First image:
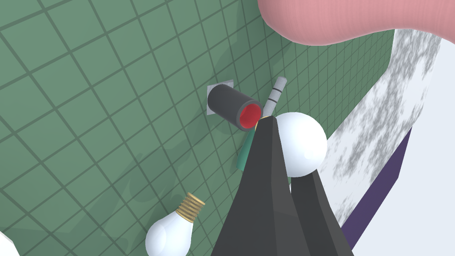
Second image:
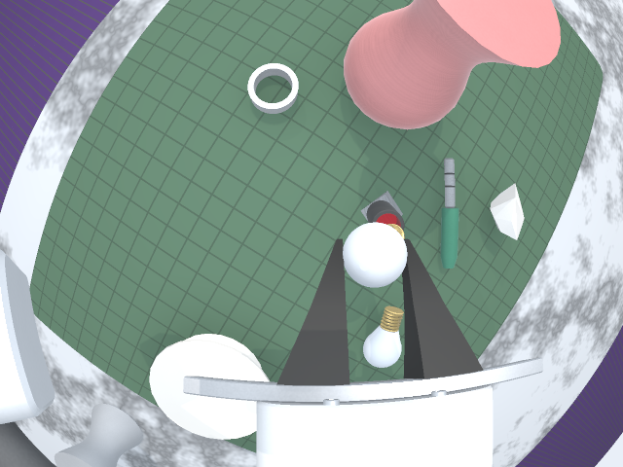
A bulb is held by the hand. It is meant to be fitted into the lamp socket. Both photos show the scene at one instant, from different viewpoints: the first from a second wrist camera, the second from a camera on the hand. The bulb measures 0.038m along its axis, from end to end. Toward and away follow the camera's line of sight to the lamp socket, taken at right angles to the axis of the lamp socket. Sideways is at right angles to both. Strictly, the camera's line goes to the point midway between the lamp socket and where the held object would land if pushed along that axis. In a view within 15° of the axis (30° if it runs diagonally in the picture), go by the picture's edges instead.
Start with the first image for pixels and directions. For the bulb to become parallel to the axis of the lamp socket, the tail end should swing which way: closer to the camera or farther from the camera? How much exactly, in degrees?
Farther, 23°
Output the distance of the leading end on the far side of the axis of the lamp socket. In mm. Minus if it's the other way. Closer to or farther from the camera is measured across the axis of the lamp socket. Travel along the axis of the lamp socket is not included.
0
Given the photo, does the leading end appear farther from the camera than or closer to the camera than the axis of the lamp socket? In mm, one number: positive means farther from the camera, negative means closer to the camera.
0
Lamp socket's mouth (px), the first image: (250, 116)
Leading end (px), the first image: (266, 128)
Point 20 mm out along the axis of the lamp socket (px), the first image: (278, 132)
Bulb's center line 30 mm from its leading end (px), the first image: (297, 147)
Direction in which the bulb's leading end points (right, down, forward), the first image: [-0.23, -0.22, 0.95]
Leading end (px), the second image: (392, 236)
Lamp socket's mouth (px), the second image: (388, 226)
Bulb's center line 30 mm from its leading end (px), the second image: (371, 258)
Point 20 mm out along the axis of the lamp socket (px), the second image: (395, 238)
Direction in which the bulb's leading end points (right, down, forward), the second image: [0.47, -0.27, 0.84]
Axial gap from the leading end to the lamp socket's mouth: 13 mm
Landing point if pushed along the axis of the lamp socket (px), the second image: (387, 228)
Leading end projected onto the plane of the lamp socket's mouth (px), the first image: (249, 118)
